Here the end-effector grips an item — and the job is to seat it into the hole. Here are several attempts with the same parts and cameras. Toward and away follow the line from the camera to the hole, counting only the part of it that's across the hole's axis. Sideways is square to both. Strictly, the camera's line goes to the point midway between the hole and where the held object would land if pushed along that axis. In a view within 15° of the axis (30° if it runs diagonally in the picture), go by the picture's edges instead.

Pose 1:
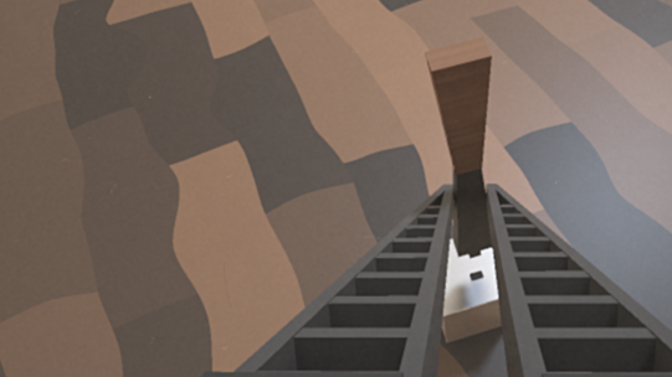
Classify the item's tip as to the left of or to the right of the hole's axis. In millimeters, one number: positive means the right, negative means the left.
-1

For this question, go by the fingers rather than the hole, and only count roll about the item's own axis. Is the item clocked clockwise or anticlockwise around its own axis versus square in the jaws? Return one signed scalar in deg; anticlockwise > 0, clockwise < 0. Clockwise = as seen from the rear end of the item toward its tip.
16

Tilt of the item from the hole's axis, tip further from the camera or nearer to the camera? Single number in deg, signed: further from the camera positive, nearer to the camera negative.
1

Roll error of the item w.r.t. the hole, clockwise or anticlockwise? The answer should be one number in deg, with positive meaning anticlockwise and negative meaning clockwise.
-2
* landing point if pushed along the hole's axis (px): [474, 268]

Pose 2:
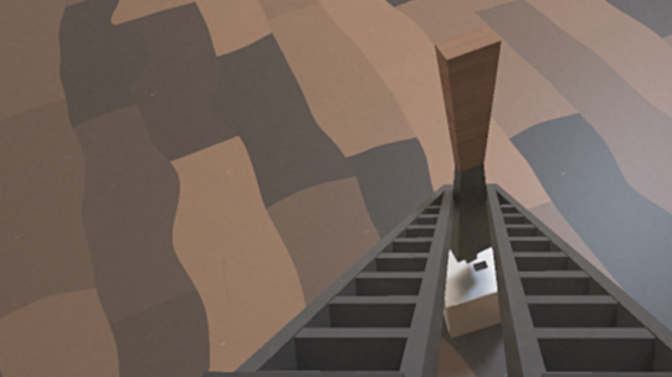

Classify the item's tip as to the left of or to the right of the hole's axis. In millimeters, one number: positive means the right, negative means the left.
-3

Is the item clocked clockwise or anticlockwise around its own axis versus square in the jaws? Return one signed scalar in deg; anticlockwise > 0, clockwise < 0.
27

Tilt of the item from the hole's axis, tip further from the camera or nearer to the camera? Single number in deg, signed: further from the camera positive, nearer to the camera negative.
-1

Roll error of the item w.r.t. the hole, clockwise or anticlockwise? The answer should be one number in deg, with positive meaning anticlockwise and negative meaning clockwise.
10
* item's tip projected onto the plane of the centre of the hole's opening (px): [470, 264]

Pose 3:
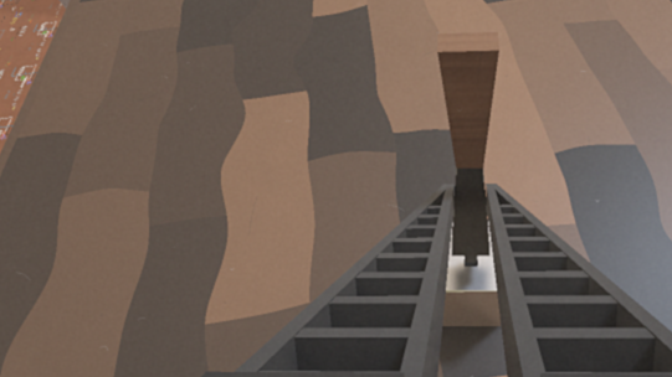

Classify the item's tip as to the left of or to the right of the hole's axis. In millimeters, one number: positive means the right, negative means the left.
0

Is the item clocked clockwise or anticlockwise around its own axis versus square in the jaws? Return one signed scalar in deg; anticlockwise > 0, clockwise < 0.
0

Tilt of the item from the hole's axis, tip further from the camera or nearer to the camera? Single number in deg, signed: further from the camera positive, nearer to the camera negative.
0

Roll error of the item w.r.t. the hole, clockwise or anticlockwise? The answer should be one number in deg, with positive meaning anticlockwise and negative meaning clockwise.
0
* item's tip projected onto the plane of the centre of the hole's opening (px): [470, 262]

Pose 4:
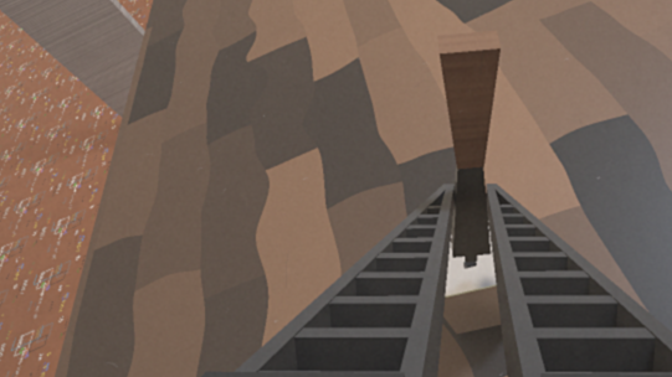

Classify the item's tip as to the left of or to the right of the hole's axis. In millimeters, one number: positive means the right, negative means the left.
1

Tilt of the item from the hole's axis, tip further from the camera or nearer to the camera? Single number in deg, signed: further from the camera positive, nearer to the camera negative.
8
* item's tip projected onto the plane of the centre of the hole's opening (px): [477, 270]

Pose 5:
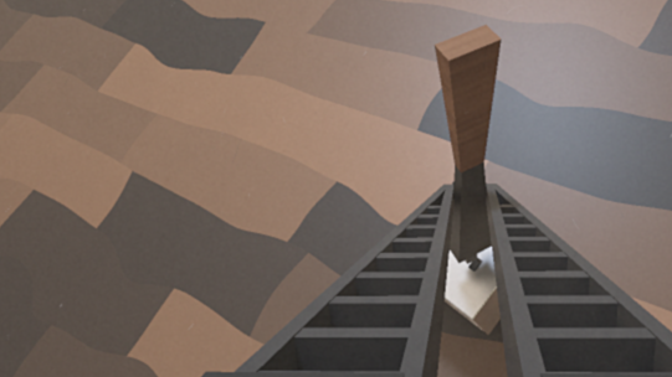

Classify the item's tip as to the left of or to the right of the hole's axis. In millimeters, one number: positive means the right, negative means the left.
-1

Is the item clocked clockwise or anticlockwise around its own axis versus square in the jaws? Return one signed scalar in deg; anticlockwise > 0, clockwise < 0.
31

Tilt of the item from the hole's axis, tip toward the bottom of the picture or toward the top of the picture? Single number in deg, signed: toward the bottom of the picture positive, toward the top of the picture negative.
11

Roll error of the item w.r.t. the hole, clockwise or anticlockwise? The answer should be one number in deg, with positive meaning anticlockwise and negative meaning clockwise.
-20
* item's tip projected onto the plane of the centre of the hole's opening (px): [472, 261]

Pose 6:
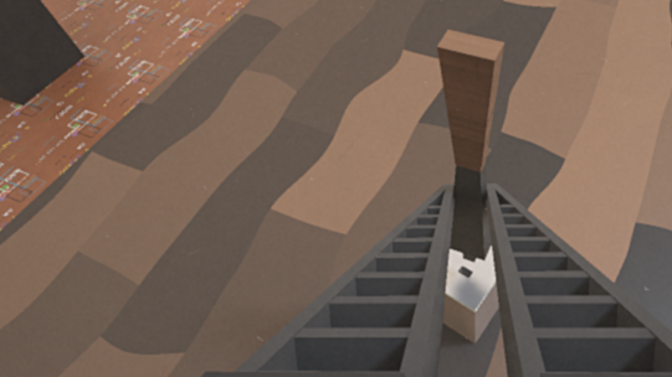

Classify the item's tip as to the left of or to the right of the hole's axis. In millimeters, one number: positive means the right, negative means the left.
2

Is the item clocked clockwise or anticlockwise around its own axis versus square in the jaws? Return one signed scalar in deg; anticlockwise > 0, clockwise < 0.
-22

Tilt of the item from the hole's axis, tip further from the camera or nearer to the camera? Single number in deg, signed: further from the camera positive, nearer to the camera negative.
1

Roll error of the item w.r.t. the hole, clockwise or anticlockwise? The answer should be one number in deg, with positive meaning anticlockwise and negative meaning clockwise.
12
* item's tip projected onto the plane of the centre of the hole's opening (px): [470, 270]
